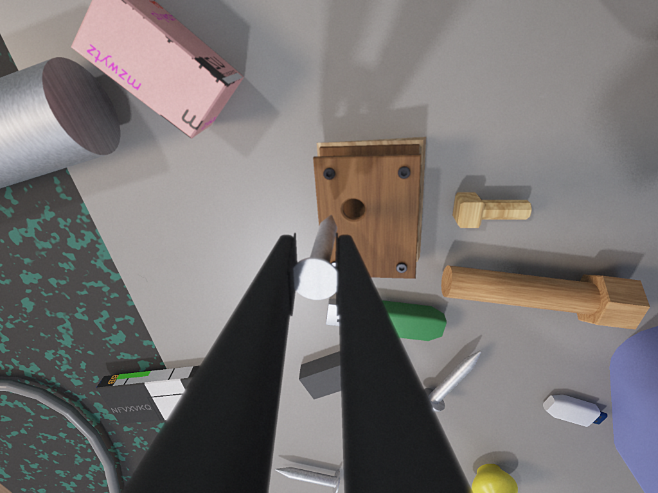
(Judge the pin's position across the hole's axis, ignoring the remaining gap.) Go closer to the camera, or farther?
Closer.
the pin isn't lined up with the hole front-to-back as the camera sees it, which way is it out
back, away from the camera
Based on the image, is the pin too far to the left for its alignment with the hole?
Yes
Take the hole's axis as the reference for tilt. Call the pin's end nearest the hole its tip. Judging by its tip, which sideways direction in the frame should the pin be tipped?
Right
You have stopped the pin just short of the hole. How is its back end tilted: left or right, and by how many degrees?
Right, 2°
